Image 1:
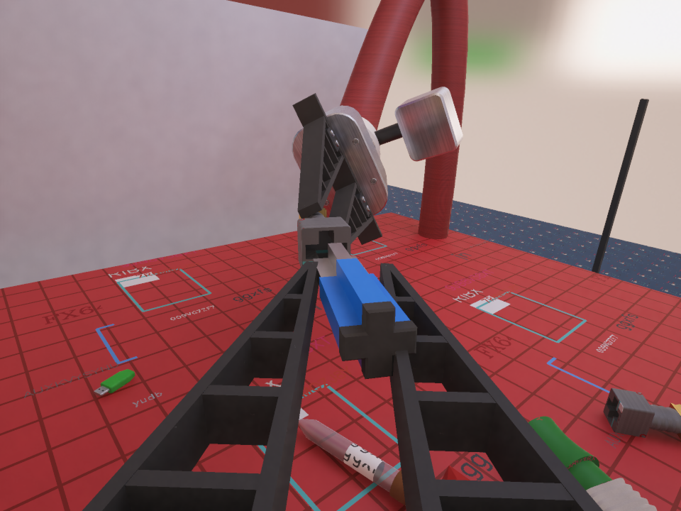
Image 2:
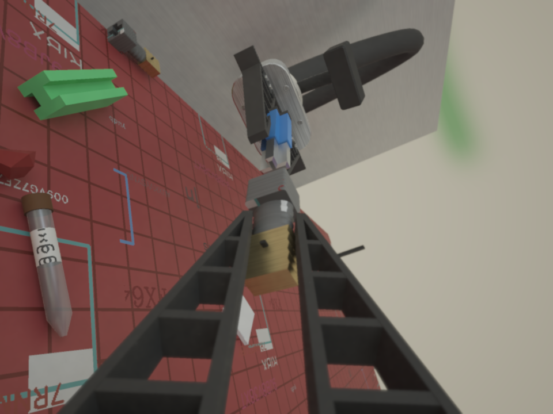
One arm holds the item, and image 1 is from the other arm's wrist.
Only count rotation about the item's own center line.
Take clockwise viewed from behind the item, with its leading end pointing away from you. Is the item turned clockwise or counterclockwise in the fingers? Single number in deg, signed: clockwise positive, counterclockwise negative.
-26.1
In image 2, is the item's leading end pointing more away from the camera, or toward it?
Away
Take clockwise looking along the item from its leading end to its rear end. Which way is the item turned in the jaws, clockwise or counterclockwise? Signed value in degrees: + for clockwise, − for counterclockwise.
26.1
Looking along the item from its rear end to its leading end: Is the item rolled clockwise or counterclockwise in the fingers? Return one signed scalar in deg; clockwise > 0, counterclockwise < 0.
-26.1
